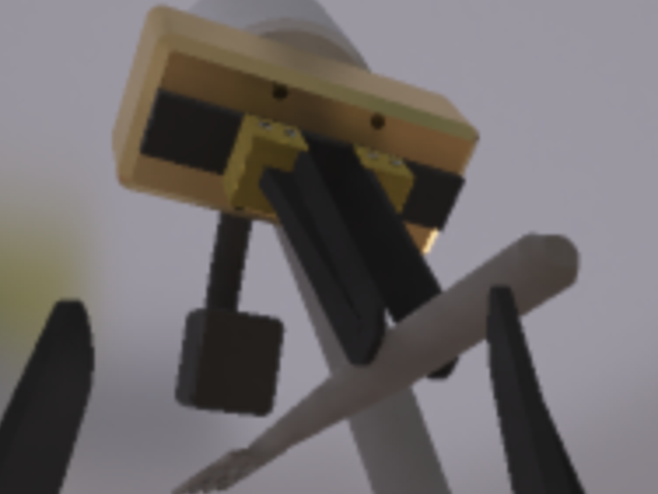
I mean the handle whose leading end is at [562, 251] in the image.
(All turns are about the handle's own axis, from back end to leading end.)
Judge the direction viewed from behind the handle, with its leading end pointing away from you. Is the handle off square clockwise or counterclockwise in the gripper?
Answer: clockwise

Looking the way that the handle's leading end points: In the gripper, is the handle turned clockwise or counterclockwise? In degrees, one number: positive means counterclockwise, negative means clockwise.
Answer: -17
